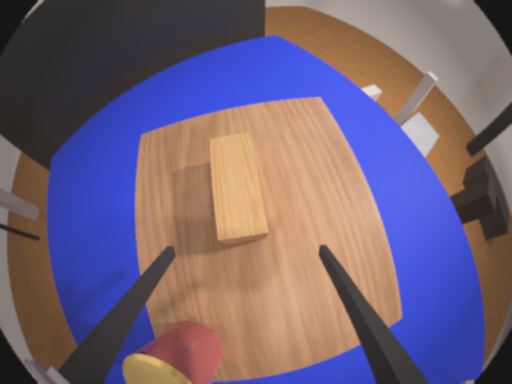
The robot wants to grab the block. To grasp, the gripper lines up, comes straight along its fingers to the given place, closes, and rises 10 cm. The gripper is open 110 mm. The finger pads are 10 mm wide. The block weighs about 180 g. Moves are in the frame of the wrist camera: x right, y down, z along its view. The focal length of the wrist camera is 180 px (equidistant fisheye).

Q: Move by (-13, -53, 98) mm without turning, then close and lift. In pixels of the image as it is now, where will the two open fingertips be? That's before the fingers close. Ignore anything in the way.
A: (196, 186) and (283, 183)

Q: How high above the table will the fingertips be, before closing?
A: 16 mm

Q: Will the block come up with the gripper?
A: Yes.

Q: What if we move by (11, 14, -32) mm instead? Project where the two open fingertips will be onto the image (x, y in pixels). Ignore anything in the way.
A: (172, 287) and (348, 283)

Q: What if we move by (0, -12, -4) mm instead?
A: (171, 236) and (321, 235)
